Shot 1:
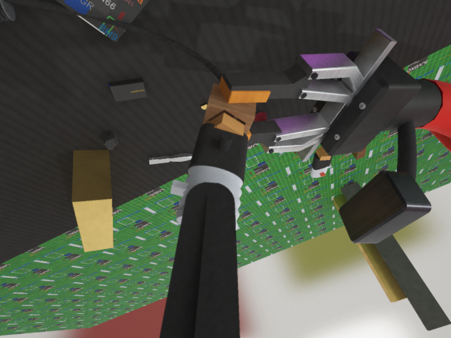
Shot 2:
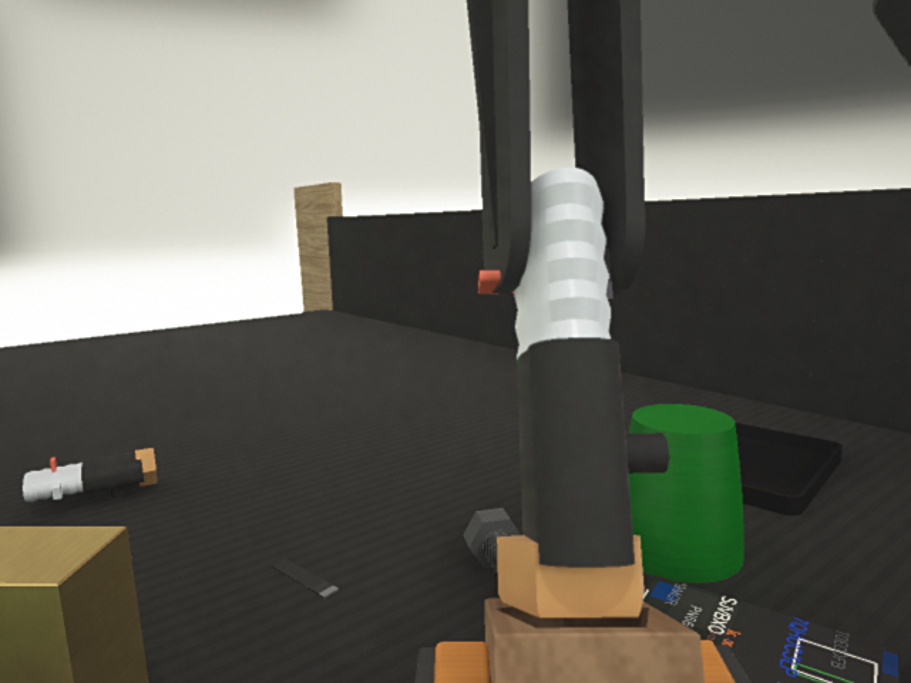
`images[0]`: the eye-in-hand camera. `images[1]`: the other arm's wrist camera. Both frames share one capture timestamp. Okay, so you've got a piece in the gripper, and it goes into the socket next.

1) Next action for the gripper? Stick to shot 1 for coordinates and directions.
It's lined up and straight, so guide it straight in.
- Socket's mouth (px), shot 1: (225, 127)
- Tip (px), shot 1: (225, 128)
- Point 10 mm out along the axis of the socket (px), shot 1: (223, 137)
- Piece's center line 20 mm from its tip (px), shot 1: (221, 149)
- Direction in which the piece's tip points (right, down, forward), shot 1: [0.13, -0.75, 0.64]
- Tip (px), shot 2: (576, 605)
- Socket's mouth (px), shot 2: (576, 613)
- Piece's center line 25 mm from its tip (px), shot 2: (568, 452)
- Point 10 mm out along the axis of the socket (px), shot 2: (573, 549)
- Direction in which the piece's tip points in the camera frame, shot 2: [0.01, 0.97, -0.24]
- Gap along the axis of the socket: 1.2 mm
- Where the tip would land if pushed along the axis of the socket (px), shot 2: (576, 613)
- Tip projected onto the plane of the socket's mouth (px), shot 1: (225, 127)
